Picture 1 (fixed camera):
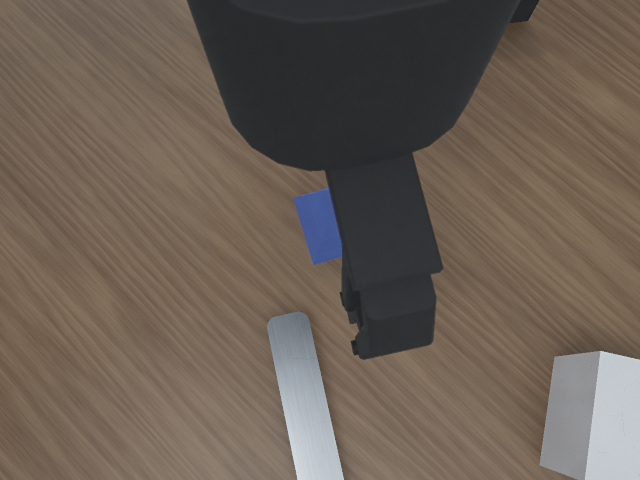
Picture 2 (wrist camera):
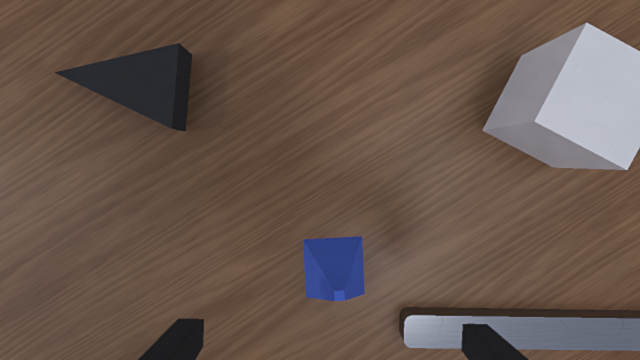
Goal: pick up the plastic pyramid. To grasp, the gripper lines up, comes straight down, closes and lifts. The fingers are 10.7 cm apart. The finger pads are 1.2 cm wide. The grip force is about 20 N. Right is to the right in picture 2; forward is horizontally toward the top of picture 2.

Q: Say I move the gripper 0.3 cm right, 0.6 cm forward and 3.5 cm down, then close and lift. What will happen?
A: It's held firmly, and lifts cleanly.

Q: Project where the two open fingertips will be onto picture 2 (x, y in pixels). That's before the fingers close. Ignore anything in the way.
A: [231, 287] and [438, 291]

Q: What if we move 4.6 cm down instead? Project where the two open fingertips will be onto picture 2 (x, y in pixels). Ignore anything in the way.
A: [230, 290] and [426, 294]
